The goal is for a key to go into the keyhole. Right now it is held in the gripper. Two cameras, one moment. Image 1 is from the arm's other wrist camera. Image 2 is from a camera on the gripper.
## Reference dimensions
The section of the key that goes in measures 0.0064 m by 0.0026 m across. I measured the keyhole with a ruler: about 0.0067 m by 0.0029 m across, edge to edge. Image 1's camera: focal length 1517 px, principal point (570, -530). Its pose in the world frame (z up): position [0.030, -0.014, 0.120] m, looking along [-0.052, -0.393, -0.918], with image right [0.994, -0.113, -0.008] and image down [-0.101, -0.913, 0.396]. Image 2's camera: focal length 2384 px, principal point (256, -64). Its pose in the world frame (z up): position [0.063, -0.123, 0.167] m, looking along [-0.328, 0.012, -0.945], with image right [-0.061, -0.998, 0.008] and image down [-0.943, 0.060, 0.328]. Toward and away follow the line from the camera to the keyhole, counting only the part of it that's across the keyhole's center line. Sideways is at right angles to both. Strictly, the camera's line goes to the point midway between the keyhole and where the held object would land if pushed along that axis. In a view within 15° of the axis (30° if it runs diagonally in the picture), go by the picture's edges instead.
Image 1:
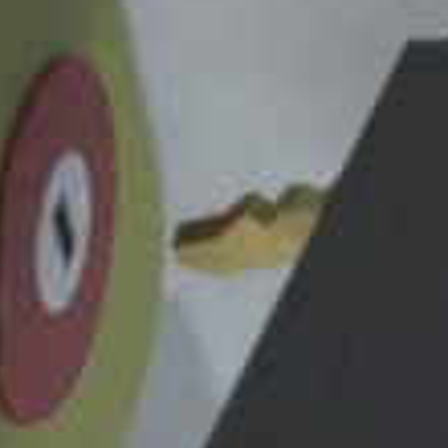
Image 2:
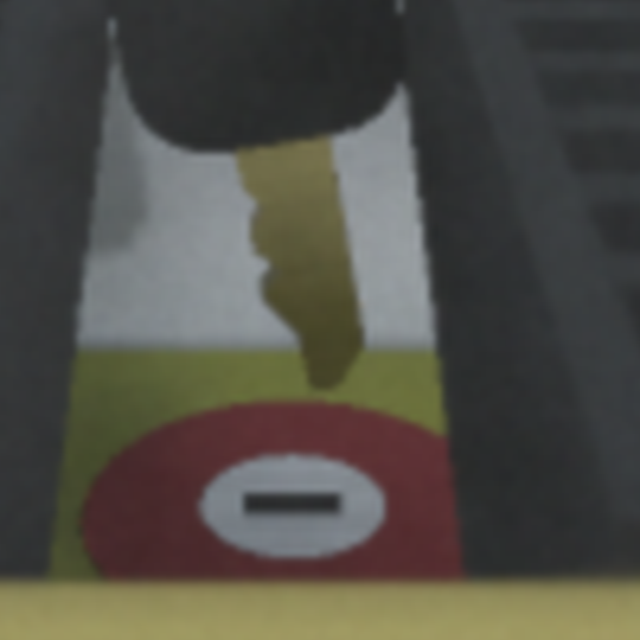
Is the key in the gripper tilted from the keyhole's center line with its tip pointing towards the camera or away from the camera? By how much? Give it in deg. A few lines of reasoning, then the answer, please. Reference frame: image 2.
If it were straight, the key would be seen about 60° from end-on
It's seen about 61° from end-on
Its tail end leans 61 - 60 = 1° away from the camera, so its tip points towards the camera
Answer: towards, 1°
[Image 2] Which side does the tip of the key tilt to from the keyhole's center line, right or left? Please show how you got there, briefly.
Tip at (324, 380)
20 mm back along its center line: (274, 106)
If it were straight, that would be at (327, 104)
The difference has a component of 52.9 px left
At about 15.59 px/mm, that's 52.9 / 15.59 = 3.4 mm
Its tail end leans asin(3.4 / 20) = 10° that way, so its tip points right
Answer: right
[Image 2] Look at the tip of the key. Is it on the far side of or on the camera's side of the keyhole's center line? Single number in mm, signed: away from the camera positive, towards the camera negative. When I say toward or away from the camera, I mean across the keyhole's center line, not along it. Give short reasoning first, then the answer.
Image 2: tip at (324, 380), keyhole at (293, 505)
Image 1: tip at (177, 243), keyhole at (64, 230)
Let g be the gap along the axis, d the offset away from image 2's camera, and s the offset to the right in image 2
s ≈ 2.0 mm
In image 2 it looks 8.1 mm out along the axis: 0.84 g + 0.54 d = 8.1
In image 1 it looks 1.3 mm across the axis (down is positive): -0.74 d + 0.68 s = 1.3
Solving: g = 9.6 mm, d = 0.1 mm
Answer: 0.1
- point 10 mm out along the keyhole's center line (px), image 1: (178, 227)
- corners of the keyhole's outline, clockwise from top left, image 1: (62, 188), (76, 243), (65, 272), (51, 216)
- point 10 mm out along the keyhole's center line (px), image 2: (294, 375)
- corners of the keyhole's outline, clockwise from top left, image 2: (244, 493), (341, 493), (343, 516), (244, 517)
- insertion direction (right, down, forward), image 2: [0.00, 0.94, 0.33]
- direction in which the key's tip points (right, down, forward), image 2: [0.17, 0.94, 0.31]
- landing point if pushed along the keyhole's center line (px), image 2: (323, 504)
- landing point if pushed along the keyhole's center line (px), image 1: (68, 247)
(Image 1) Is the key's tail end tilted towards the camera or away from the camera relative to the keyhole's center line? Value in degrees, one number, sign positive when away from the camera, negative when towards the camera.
-7
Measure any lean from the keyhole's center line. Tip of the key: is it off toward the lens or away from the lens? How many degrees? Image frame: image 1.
Away from the lens, 7°
